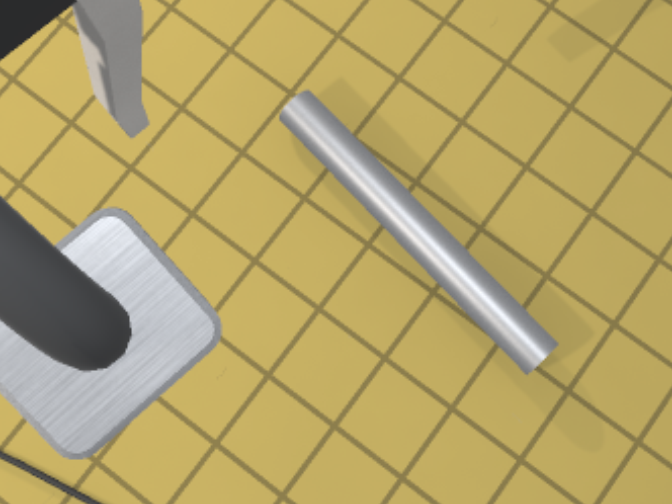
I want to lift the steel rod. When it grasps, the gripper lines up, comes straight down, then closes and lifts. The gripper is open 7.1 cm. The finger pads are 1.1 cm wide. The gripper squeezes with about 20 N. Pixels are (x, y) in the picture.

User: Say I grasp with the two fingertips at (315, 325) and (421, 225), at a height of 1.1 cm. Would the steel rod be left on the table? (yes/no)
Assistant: yes
